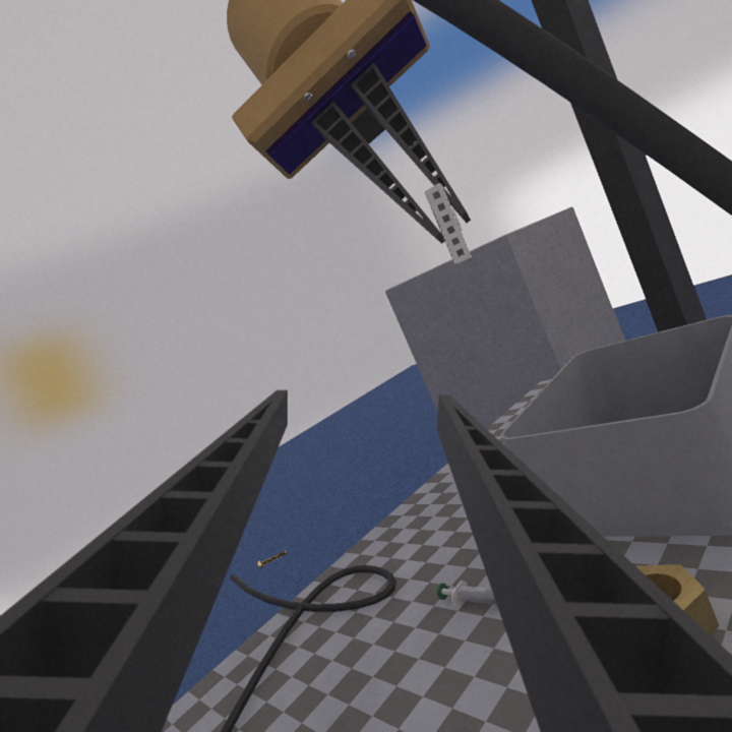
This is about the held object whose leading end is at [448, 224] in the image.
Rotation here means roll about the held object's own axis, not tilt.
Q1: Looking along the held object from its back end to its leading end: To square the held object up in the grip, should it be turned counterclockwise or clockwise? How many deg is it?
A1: 15° clockwise
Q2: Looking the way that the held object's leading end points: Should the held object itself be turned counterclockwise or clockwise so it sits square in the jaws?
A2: clockwise
